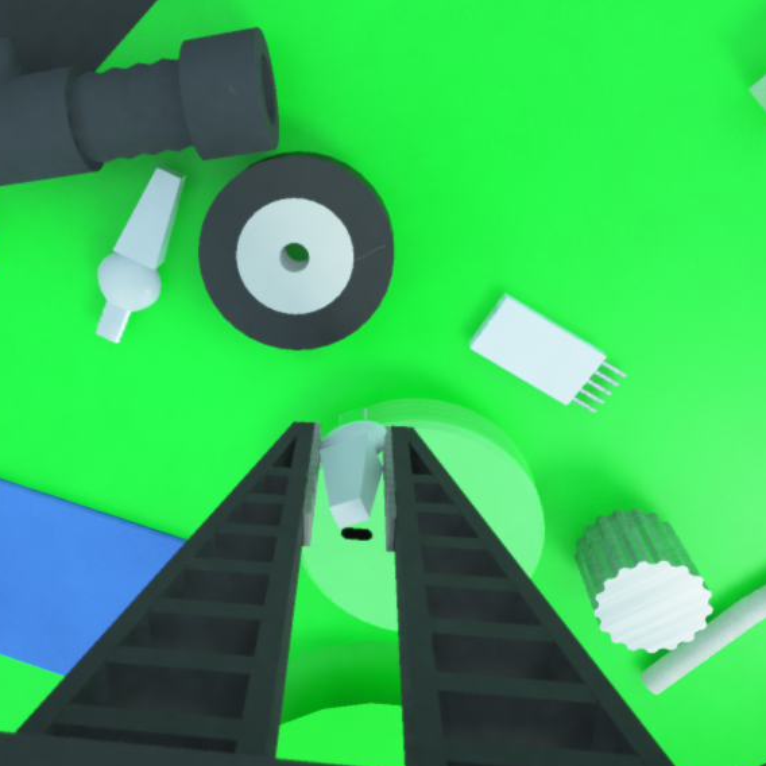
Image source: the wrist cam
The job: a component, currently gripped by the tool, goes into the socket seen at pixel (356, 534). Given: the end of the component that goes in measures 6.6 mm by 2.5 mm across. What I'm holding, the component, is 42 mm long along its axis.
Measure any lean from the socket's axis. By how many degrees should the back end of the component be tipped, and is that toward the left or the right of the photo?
2°, toward the left.
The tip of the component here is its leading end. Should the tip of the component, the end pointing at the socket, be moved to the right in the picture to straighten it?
Yes
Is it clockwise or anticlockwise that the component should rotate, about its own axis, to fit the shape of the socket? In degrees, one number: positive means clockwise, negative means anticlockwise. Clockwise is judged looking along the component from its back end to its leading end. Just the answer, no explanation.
24
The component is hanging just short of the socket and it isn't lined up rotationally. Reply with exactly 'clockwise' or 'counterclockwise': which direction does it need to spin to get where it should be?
clockwise
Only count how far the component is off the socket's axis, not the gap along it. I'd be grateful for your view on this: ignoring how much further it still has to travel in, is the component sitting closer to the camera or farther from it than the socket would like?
closer
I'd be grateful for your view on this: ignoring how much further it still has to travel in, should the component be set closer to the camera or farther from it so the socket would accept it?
farther
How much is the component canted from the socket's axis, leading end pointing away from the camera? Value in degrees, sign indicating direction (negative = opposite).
0
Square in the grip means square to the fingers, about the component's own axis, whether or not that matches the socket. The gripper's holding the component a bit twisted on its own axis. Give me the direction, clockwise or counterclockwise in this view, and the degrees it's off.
Counterclockwise, 24°
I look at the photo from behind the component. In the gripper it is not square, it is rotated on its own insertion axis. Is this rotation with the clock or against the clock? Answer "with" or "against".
against
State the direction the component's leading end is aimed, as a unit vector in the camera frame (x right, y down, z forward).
[0.14, -0.37, 0.92]
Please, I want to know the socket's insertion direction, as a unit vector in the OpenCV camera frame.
[0.17, -0.37, 0.92]
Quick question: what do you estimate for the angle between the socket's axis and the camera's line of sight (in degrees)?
32
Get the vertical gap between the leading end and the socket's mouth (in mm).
0.5
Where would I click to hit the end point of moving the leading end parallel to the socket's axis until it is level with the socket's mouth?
(353, 413)
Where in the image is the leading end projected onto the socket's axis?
(356, 535)
